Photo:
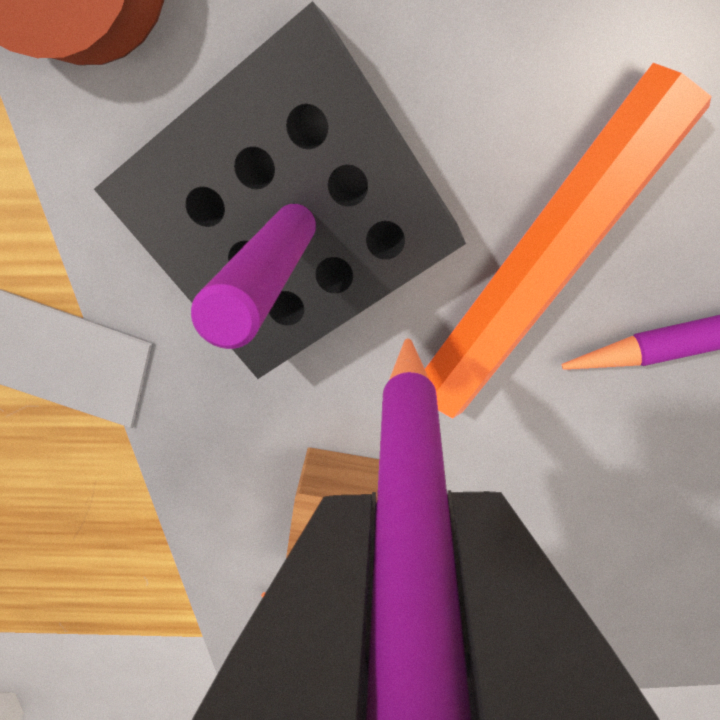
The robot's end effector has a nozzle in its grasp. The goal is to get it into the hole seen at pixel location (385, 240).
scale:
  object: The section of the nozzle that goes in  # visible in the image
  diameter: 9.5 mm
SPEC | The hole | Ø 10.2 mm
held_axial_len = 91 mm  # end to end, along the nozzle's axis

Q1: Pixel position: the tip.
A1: (408, 342)
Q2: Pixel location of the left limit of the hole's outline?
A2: (366, 240)
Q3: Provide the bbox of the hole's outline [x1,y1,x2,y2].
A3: [366, 220, 405, 259]
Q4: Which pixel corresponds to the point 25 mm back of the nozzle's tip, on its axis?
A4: (409, 399)
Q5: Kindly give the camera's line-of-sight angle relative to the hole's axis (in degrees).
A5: 13
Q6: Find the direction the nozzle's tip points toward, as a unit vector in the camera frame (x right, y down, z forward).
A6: [0.04, -0.48, 0.88]
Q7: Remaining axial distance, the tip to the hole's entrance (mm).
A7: Hard to tell when looking along the axis: about 24 to 40 mm. A side view would help.
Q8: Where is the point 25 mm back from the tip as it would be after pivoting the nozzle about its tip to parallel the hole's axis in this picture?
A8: (409, 393)
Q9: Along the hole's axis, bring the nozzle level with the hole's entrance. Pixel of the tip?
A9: (406, 304)
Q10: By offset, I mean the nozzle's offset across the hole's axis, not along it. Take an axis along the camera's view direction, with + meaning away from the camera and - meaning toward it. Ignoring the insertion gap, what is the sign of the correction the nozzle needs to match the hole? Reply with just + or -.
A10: -
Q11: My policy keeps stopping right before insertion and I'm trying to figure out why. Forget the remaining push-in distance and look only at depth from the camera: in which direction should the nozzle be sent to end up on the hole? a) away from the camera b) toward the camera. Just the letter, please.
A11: b
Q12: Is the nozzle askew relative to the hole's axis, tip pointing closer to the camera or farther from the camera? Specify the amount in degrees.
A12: 3 degrees closer
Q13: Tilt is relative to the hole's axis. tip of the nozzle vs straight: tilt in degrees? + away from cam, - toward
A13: -3°
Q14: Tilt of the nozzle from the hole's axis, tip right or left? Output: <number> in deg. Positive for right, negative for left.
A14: 0
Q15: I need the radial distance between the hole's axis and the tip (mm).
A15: 18
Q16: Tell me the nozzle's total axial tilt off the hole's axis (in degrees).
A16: 3
